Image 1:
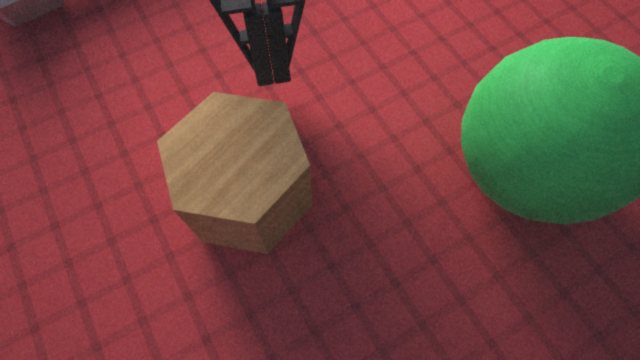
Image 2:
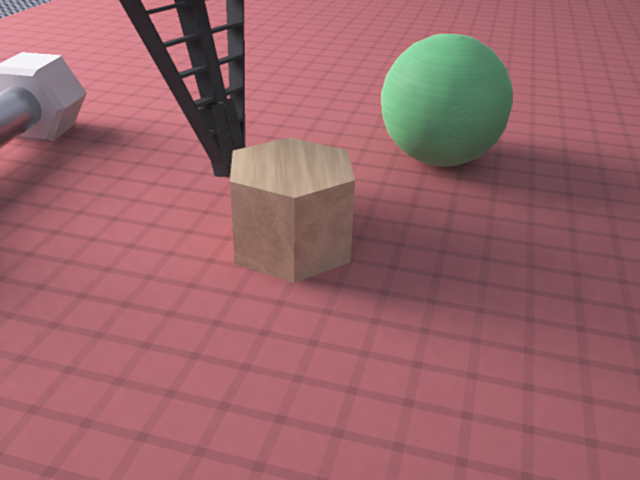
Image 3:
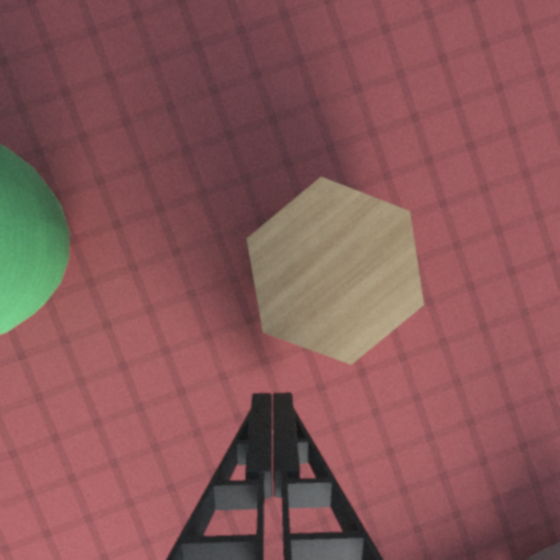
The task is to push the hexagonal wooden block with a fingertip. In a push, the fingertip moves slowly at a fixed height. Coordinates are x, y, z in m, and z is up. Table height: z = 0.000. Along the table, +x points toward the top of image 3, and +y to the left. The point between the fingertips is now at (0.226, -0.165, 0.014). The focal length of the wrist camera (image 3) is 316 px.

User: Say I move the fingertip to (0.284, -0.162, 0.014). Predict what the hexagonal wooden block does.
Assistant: It slides, and turns clockwise by about 40° (seen from above).

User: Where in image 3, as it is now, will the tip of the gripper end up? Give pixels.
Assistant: (262, 257)

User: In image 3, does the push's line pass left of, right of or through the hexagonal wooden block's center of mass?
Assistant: Left of it
